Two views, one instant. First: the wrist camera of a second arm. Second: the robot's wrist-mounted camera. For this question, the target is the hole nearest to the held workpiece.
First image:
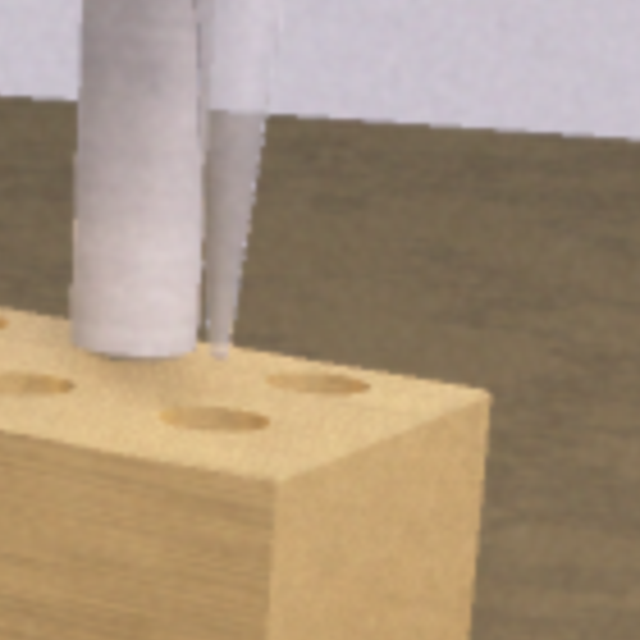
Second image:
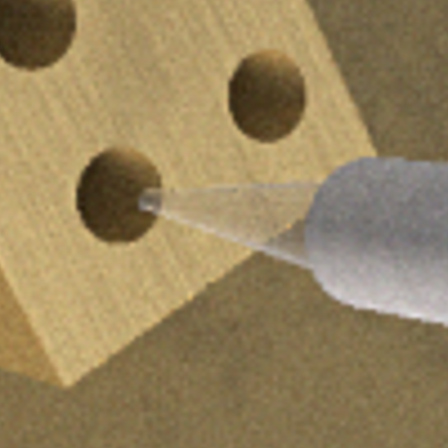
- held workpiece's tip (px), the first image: (218, 356)
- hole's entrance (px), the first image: (214, 419)
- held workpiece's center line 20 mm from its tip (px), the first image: (229, 167)
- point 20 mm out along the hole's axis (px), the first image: (224, 234)
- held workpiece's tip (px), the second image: (147, 200)
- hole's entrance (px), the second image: (120, 195)
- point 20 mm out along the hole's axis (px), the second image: (201, 206)
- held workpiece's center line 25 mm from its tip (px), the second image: (256, 215)
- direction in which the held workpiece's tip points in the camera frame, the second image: [-0.55, -0.02, 0.84]
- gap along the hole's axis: 7.0 mm
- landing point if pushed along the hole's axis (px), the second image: (120, 196)
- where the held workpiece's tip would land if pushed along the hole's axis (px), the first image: (214, 419)
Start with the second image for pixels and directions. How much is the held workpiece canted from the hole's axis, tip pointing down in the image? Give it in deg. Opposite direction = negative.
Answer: 0
